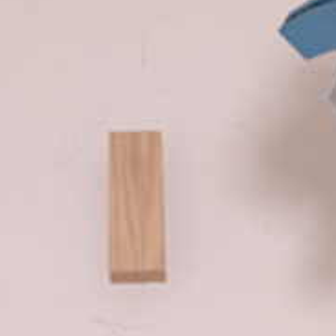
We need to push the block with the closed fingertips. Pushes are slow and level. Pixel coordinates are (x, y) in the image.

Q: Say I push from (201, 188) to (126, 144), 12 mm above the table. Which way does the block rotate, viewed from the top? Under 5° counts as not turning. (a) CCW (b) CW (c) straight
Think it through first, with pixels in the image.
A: In the image, it goes mostly left.
The center of mass is at (136, 205).
The push's line passes above the center of mass.
Pushing left, above the center of mass, turns it counterclockwise.
Answer: a
